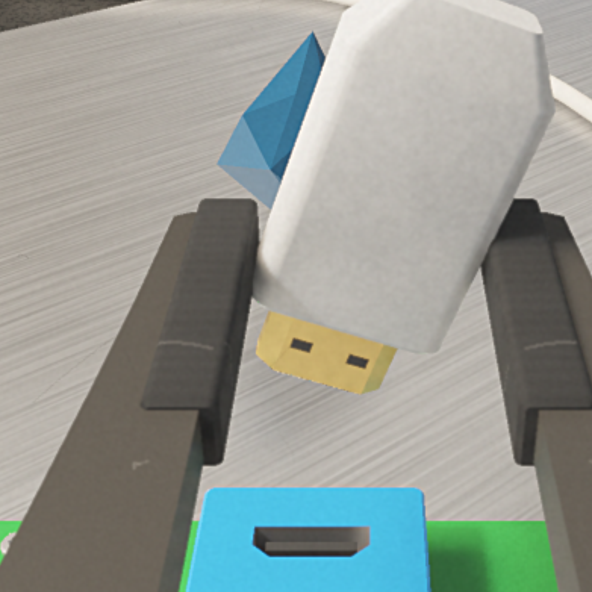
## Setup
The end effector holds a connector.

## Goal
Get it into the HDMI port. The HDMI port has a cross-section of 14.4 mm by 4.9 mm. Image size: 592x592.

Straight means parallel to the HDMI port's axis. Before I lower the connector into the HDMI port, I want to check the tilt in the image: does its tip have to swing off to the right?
Yes

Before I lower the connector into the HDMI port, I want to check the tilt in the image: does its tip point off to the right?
No

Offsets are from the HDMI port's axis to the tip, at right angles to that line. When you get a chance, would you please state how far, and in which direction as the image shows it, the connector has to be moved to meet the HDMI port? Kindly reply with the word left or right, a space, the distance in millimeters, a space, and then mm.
left 1.4 mm

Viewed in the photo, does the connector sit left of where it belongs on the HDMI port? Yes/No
No

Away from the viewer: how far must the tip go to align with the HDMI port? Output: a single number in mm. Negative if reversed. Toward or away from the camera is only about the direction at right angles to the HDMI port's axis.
1.1

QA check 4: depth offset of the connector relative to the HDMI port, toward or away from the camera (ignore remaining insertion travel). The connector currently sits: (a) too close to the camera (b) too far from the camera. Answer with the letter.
a
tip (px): (317, 370)
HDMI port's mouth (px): (311, 541)
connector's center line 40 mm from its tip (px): (457, 38)
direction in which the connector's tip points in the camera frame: [-0.34, 0.82, 0.46]
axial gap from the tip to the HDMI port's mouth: 27.0 mm
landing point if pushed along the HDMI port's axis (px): (322, 547)
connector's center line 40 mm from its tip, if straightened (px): (306, 13)
